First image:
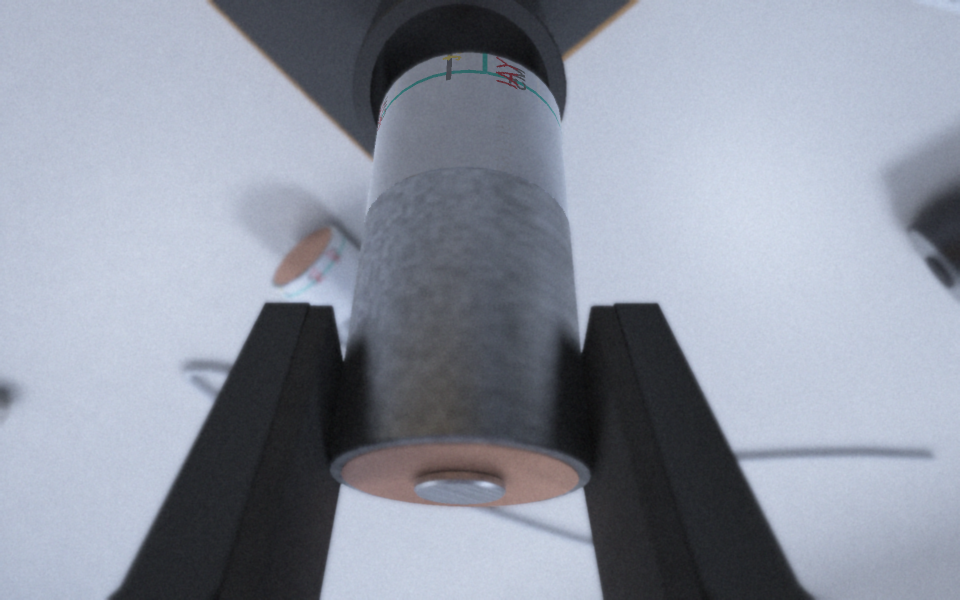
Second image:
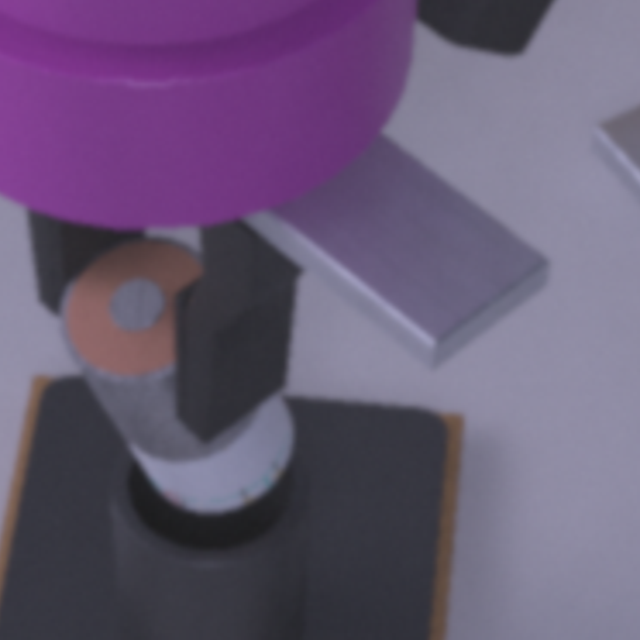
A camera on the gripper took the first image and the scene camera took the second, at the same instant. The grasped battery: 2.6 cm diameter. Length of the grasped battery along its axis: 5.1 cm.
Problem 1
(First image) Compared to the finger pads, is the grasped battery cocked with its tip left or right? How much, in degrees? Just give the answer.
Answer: Right, 1°
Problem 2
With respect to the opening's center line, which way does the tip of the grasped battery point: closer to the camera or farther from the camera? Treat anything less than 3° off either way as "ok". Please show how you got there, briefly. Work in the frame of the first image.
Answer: If it were straight, the grasped battery would be seen about 24° from end-on
It's seen about 42° from end-on
Its rear end leans 42 - 24 = 18° farther from the camera, so its tip points closer to the camera
Answer: Closer
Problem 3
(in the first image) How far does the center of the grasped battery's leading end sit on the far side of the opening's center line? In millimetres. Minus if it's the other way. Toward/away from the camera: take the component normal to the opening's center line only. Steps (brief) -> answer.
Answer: The first image: tip at (469,130), opening at (459,102)
The second image: tip at (219,442), opening at (210,483)
Let g be the gap along the axis, d the offset away from the first image's camera, and s the offset to the right in the first image
s ≈ 1.5 mm
In the first image it looks 3.9 mm out along the axis: 0.36 g + 0.93 d - 0.02 s = 3.9
In the second image it looks 7.0 mm out along the axis: 0.6 g - 0.54 d - 0.59 s = 7.0
Solving: g = 12.6 mm, d = -0.6 mm
Answer: -0.6
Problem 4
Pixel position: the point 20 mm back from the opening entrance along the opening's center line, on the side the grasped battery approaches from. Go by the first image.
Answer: (459,158)
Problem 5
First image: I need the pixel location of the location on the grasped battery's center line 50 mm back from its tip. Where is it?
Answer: (460,481)
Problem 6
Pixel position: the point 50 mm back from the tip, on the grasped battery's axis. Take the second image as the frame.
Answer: (138,307)
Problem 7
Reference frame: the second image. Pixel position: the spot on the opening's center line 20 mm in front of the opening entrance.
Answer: (210,412)
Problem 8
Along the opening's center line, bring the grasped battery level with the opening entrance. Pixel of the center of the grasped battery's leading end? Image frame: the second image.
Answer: (219,486)
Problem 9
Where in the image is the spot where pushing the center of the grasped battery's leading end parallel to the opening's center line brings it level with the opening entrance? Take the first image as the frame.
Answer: (469,98)
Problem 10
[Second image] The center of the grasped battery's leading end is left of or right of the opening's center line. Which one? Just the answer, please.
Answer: Right
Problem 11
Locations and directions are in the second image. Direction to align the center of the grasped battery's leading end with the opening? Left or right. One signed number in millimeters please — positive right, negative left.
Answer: -1.5
